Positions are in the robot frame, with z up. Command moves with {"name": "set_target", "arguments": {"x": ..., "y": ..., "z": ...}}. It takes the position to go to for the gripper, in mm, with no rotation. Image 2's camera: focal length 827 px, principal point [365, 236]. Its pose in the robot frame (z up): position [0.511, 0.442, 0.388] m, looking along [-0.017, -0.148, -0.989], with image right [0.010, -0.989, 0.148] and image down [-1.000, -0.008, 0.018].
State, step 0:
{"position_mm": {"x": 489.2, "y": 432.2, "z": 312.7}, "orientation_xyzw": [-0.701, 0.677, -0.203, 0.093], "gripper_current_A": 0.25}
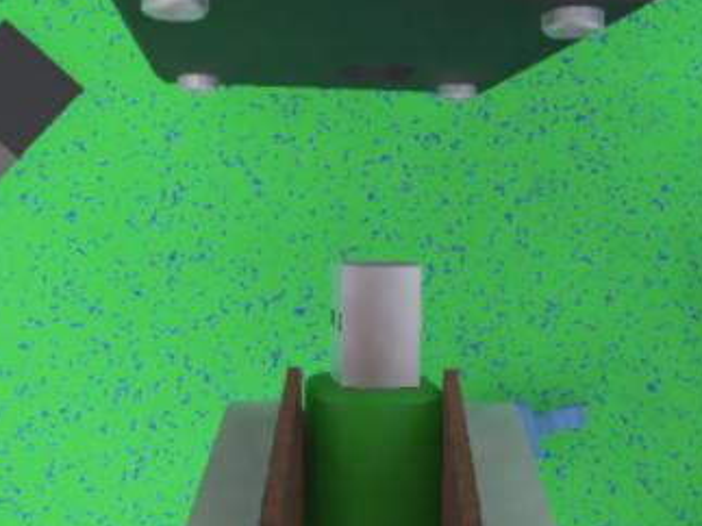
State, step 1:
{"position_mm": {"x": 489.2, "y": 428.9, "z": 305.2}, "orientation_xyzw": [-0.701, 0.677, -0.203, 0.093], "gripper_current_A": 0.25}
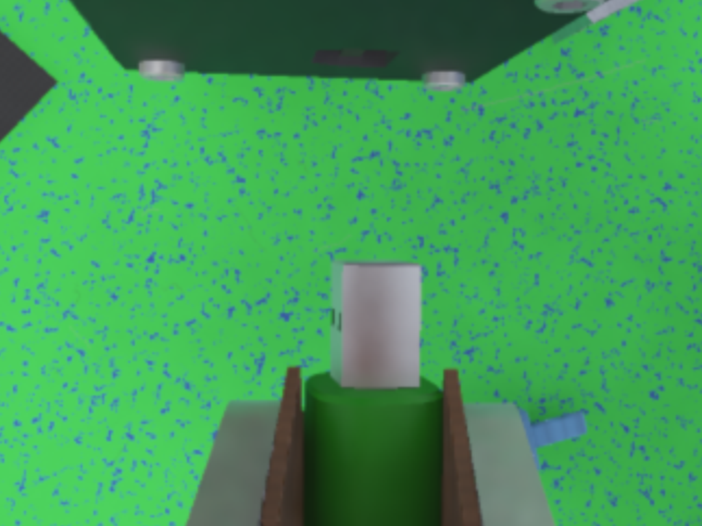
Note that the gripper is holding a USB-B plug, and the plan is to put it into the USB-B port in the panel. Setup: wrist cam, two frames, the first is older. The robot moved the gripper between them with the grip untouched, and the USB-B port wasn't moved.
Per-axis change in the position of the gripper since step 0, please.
{"x": 0.0, "y": -3.3, "z": -7.5}
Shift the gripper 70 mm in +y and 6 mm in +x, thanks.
{"name": "set_target", "arguments": {"x": 495.2, "y": 498.9, "z": 305.2}}
